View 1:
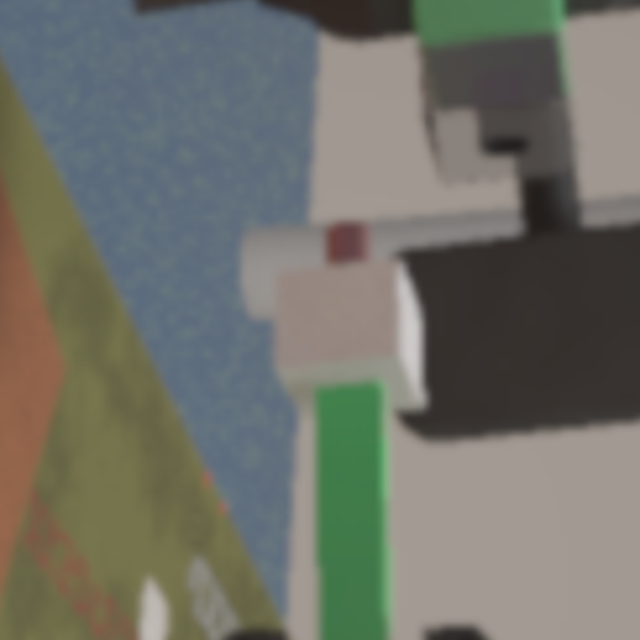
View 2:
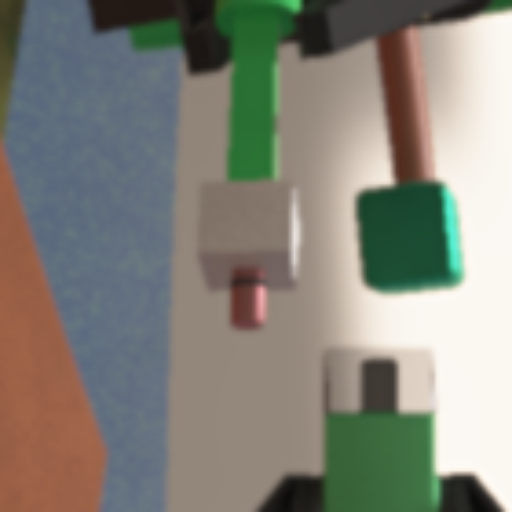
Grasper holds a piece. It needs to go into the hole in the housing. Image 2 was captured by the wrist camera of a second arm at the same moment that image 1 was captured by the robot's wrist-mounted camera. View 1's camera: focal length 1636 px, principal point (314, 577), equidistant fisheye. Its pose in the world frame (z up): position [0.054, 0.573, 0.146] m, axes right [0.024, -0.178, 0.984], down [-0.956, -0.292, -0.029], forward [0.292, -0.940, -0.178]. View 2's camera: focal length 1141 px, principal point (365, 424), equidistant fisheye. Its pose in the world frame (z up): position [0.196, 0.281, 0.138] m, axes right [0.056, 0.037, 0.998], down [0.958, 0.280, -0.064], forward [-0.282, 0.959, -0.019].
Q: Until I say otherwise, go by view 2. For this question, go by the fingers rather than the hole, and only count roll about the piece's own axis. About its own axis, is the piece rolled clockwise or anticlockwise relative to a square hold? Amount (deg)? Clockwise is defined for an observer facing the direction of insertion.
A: Unclear from this view: somewhere between 13 degrees clockwise and 36 degrees anticlockwise. A closer look or another angle would help.
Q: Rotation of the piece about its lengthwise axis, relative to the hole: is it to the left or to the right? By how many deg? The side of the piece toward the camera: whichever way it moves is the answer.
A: Hard to tell from this view: somewhere between 33 degrees left and 16 degrees right. I'd look again from closer, or from another side.
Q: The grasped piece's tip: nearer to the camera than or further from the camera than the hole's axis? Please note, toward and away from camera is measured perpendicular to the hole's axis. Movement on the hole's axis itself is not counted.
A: nearer
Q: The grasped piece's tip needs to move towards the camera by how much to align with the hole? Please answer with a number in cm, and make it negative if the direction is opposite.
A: -0.7
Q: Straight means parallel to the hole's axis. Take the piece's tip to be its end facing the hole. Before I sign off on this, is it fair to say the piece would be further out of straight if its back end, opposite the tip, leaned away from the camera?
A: Yes
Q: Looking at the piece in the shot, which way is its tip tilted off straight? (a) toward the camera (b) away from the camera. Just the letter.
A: a
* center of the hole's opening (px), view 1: (504, 146)
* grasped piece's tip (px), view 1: (347, 227)
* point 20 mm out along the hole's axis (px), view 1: (520, 322)
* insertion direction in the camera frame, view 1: [-0.03, -0.95, 0.30]
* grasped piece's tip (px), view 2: (247, 325)
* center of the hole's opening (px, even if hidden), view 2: (379, 362)
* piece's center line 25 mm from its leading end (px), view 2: (251, 167)
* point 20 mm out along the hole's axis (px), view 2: (378, 234)
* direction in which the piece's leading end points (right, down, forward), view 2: [0.02, 0.95, -0.31]
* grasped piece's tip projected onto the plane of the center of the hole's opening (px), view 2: (246, 343)
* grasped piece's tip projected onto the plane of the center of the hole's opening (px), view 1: (346, 206)
